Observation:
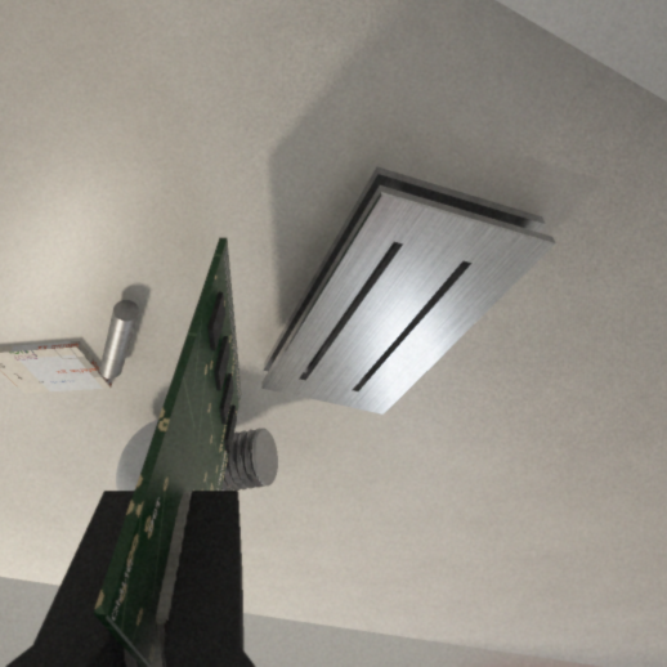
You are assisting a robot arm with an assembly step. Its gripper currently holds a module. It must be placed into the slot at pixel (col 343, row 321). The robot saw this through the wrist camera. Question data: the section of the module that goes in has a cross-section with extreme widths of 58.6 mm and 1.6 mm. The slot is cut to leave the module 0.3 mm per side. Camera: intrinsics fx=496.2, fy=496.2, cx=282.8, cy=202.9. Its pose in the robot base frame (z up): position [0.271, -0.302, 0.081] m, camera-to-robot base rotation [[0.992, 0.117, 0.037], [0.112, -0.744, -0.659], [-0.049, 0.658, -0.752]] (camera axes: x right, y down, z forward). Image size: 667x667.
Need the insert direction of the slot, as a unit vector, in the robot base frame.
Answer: [0.00, 0.00, -1.00]
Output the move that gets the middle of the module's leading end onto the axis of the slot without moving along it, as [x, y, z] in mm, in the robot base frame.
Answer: [26.7, 1.9, 0.0]
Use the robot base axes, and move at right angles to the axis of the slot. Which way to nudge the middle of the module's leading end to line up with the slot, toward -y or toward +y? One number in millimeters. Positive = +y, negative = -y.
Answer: 2
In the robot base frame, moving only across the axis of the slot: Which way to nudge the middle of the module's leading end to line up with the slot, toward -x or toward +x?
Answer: +x
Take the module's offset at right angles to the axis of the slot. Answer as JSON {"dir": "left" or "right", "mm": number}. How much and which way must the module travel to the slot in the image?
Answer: {"dir": "right", "mm": 27}
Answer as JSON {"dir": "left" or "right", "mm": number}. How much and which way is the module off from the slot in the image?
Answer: {"dir": "left", "mm": 27}
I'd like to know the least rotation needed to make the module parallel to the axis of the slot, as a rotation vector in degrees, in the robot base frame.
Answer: [2, 5, 0]
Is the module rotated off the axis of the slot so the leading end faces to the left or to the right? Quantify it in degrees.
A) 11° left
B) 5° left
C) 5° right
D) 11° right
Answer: C
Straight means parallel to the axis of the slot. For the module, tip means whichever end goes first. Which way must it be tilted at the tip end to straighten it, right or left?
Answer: left
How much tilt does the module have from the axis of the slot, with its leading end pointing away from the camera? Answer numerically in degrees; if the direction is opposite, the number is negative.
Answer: 2
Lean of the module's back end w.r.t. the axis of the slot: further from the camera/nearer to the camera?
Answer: Nearer
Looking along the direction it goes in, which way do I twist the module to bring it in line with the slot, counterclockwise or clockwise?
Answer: Twist it 18° clockwise.
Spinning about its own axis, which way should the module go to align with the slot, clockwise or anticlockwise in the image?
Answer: It should go clockwise.
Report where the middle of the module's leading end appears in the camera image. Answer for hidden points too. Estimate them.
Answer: x=232, y=326
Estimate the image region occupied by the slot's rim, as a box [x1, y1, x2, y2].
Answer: [299, 242, 402, 379]
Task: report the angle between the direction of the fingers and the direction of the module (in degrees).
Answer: 18
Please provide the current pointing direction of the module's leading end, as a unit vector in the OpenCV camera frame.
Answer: [0.13, -0.62, 0.77]
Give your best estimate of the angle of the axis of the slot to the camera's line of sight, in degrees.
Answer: 55
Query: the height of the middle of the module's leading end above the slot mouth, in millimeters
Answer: 3
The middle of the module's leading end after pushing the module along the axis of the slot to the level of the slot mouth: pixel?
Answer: x=234, y=314
